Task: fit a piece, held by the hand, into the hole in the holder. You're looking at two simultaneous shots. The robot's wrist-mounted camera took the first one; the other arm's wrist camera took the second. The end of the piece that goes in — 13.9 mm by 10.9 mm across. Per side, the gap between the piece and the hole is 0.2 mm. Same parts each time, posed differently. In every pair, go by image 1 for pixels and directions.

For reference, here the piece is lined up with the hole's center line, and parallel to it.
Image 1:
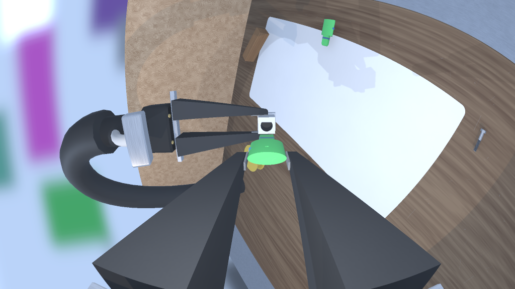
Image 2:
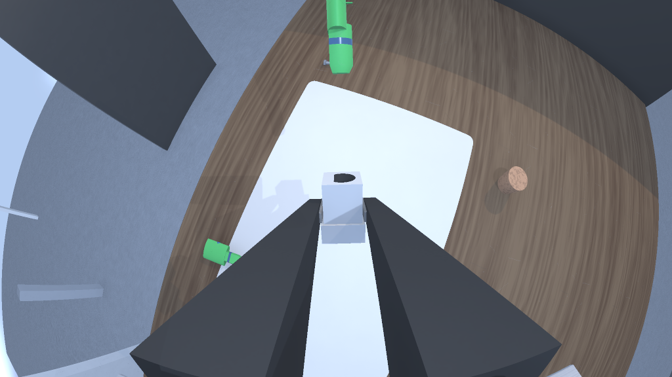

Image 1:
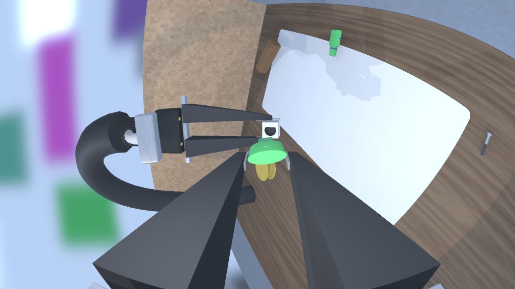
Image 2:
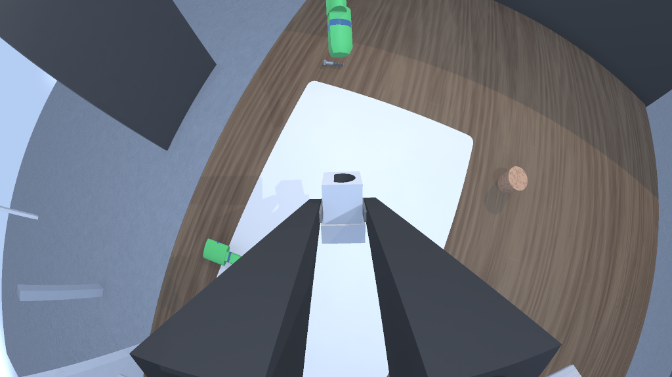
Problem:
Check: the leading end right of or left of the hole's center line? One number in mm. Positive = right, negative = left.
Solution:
0.1

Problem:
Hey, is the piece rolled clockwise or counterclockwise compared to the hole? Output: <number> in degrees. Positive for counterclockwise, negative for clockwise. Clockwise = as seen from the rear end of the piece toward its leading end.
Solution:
8

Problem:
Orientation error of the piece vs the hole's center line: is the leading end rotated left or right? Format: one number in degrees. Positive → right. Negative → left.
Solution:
-6

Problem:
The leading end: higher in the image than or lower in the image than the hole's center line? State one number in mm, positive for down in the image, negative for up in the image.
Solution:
0.1

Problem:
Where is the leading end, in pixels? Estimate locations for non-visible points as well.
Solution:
(265, 141)

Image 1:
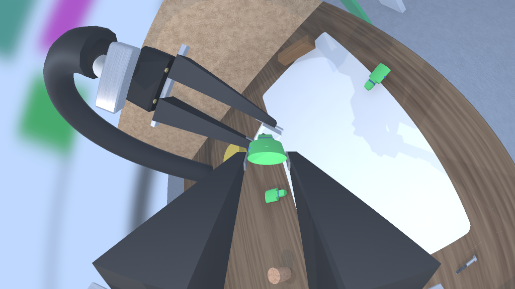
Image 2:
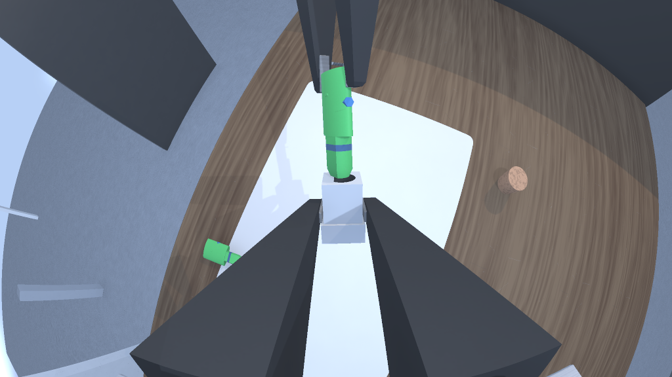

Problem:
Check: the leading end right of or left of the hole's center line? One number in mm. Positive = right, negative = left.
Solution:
-1.5

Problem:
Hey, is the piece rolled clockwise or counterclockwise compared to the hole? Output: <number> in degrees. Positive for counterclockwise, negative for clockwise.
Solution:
27

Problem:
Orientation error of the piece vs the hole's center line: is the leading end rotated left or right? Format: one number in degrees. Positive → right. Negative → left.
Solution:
-6

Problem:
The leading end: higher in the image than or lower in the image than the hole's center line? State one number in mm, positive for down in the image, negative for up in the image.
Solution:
-2.3

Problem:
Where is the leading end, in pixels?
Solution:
(264, 137)

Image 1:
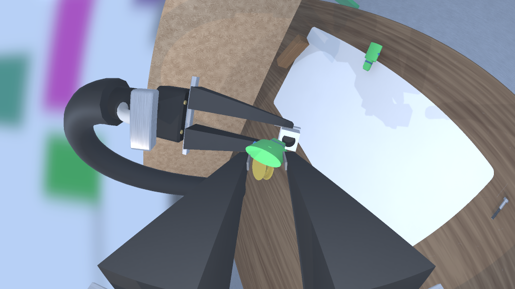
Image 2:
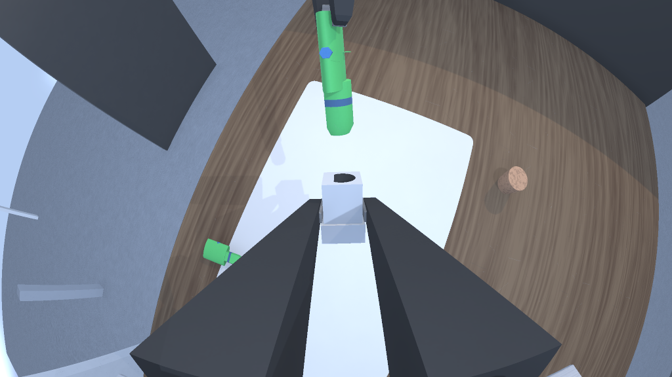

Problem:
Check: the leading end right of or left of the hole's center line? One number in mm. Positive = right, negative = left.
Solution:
-9.0

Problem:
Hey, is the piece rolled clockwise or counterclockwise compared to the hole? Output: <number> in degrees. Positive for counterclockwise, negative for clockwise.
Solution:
-10

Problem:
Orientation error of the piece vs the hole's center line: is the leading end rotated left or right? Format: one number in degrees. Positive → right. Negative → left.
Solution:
8

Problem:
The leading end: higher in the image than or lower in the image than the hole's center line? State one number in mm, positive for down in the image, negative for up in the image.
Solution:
-2.7

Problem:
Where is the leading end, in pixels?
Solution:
(278, 143)
